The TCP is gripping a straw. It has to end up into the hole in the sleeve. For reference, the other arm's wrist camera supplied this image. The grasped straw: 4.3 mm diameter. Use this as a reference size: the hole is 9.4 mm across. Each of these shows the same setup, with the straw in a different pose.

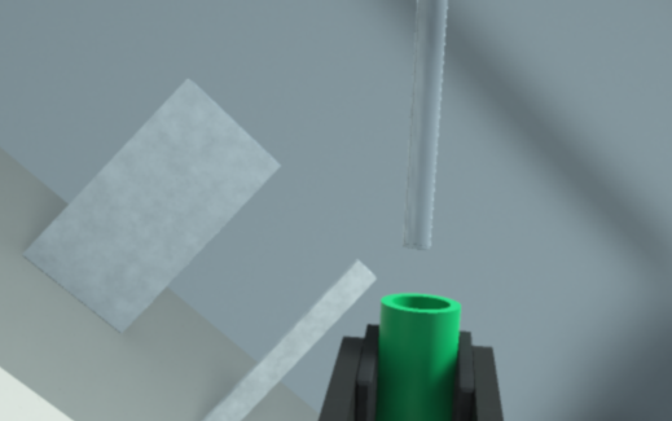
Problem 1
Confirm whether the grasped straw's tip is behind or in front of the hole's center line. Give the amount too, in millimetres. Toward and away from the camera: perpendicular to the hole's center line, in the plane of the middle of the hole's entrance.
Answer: 1 mm in front
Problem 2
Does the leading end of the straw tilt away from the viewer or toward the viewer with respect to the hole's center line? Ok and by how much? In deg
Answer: 0°
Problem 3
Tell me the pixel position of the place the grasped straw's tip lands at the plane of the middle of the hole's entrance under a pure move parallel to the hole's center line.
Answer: (412, 302)

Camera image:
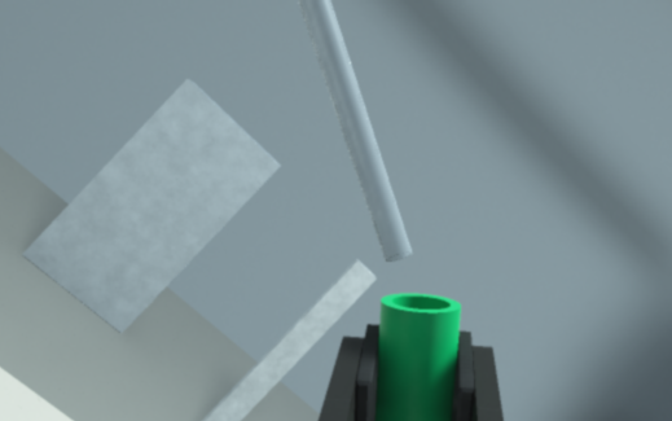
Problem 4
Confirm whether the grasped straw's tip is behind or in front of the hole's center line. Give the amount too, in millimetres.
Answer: 2 mm in front
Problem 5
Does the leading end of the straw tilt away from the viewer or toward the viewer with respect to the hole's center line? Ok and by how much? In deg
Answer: 2° away
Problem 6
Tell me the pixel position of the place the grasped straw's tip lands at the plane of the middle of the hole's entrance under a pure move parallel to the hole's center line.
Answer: (396, 303)

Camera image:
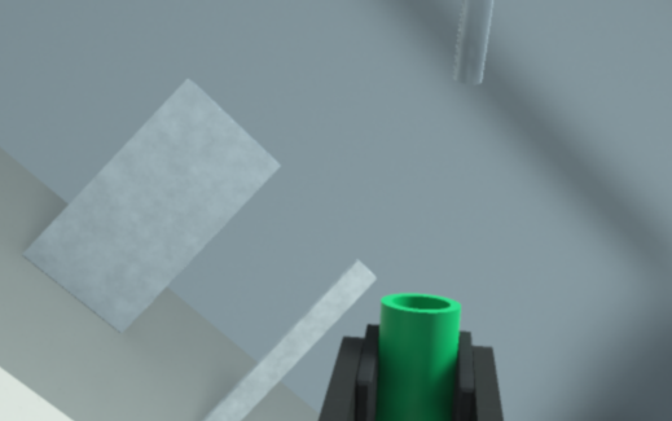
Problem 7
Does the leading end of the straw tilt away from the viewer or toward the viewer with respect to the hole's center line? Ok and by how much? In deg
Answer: 21° away
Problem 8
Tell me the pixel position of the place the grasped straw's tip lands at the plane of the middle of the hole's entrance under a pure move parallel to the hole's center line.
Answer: (449, 304)

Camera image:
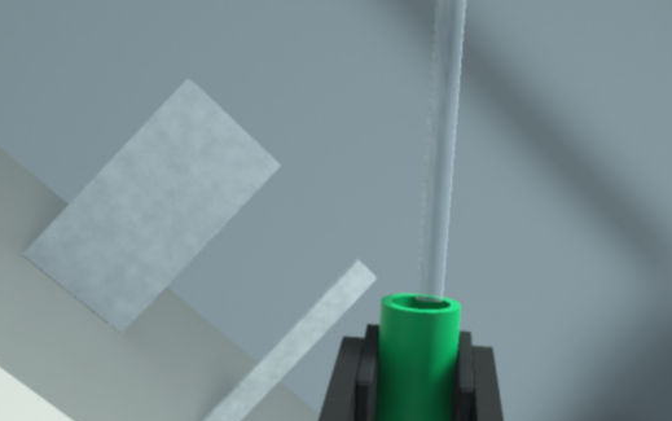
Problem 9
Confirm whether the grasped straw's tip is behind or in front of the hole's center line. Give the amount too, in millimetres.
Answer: 1 mm behind
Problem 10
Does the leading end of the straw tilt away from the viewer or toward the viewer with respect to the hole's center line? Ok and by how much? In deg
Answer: 4° toward
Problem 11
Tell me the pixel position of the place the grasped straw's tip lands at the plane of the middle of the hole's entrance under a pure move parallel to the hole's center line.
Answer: (428, 301)

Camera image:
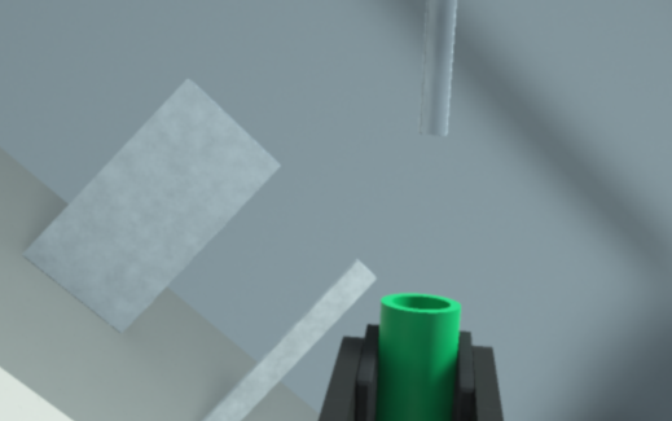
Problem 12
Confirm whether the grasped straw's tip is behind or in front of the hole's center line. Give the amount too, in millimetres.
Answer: 0 mm
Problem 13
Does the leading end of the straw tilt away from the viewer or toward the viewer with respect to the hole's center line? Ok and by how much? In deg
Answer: 0°
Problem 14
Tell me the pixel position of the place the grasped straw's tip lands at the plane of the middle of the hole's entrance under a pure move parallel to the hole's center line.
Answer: (421, 302)

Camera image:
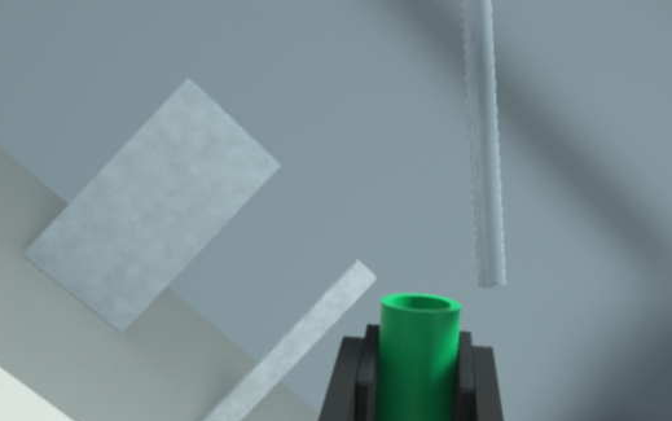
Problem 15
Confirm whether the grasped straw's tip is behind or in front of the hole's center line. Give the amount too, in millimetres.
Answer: 2 mm in front
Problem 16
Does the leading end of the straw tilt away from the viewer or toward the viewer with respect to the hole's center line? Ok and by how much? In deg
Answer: 3° toward
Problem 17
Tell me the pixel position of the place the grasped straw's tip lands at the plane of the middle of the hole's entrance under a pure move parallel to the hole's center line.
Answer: (489, 312)

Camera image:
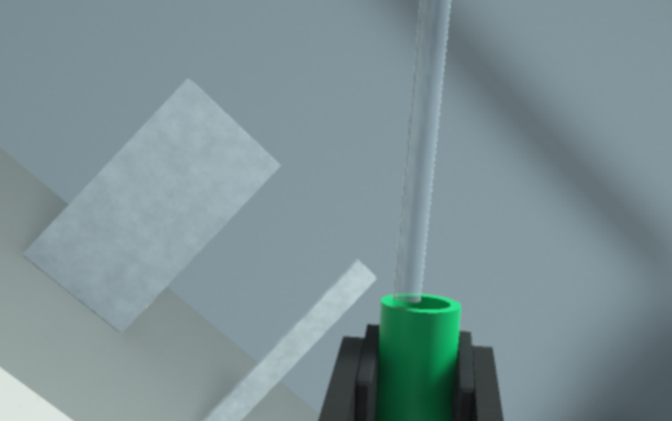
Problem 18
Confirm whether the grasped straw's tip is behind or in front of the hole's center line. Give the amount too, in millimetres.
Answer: 5 mm in front
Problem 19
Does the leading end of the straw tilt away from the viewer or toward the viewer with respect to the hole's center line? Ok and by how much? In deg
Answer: 3° toward
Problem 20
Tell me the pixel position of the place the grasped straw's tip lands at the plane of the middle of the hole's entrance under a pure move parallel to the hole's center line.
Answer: (405, 308)

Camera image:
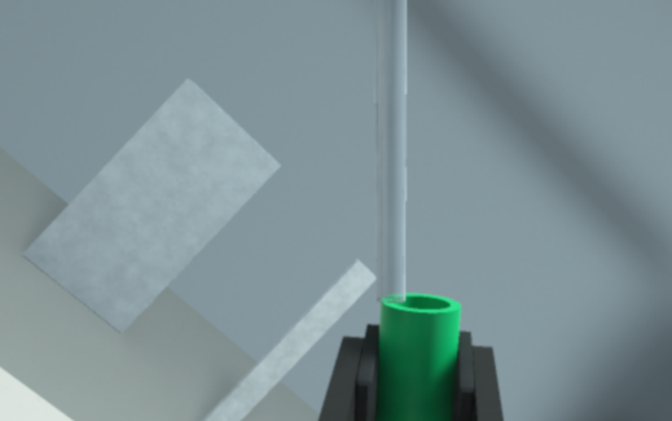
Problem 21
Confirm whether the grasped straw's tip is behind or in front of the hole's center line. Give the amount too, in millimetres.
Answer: 8 mm in front
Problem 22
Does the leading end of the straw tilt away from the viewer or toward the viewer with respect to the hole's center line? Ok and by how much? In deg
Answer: 2° toward
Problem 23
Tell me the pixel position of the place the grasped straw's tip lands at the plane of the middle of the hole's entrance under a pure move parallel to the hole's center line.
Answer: (389, 312)
